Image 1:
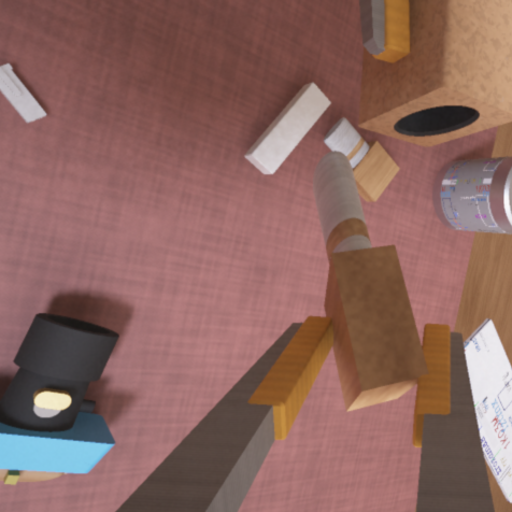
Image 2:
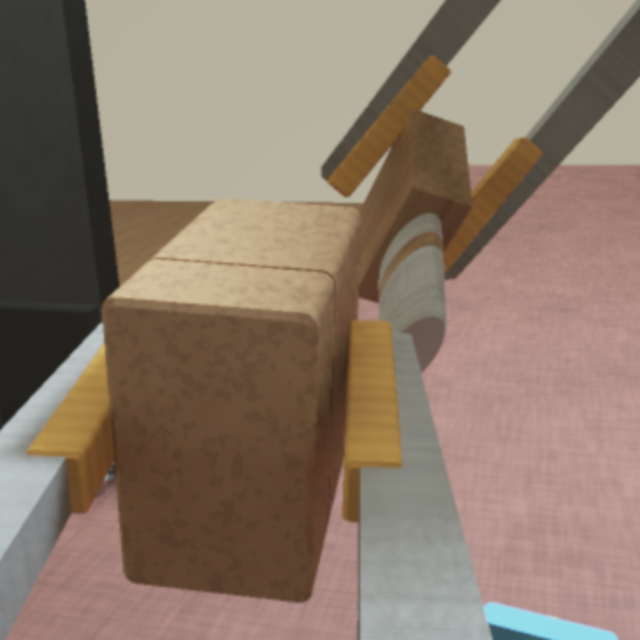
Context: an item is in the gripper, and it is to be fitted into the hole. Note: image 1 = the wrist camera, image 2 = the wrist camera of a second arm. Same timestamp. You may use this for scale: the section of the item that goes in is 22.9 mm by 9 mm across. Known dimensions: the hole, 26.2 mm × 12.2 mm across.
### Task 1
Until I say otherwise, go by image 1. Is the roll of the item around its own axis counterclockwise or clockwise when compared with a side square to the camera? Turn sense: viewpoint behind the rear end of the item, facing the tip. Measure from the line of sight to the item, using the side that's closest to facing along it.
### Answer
Clockwise

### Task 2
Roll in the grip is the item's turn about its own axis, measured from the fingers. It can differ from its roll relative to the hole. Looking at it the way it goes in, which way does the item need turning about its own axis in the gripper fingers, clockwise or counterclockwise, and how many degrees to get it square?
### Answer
14° counterclockwise

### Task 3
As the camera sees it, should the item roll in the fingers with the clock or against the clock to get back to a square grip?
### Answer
against the clock

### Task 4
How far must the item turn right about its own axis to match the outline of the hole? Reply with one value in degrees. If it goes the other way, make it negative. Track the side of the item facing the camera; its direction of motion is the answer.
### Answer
20

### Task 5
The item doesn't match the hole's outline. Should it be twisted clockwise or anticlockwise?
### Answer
clockwise

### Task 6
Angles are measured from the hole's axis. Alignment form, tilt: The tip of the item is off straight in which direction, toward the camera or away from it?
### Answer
The tip is off straight by 19° away from the camera.

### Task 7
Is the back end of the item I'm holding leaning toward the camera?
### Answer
Yes.

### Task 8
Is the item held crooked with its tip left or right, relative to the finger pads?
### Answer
Left

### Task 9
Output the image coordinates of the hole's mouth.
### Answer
(434, 122)

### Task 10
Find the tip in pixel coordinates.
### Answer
(331, 178)

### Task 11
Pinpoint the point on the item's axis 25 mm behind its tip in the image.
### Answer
(355, 278)

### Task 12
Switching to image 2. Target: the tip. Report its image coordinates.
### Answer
(410, 354)

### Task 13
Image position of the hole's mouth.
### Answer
(285, 317)

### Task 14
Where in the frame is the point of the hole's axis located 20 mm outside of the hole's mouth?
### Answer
(308, 271)

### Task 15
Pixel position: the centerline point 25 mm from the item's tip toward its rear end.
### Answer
(409, 254)

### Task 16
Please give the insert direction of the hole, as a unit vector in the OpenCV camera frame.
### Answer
[-0.11, 0.34, -0.93]

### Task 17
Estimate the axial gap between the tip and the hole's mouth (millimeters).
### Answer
15.7 mm

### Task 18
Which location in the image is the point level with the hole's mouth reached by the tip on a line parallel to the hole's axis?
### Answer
(405, 399)

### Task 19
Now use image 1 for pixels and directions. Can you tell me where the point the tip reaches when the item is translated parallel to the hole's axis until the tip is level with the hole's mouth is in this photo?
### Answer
(336, 111)
